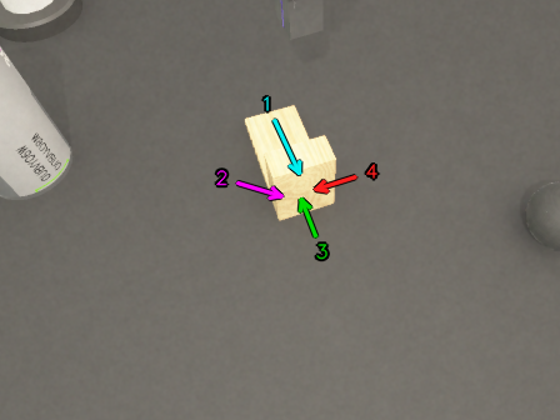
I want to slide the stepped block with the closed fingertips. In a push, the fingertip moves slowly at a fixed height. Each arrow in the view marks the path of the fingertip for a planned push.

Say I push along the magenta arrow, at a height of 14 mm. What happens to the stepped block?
It slides, and turns counterclockwise by about 35° (seen from above).
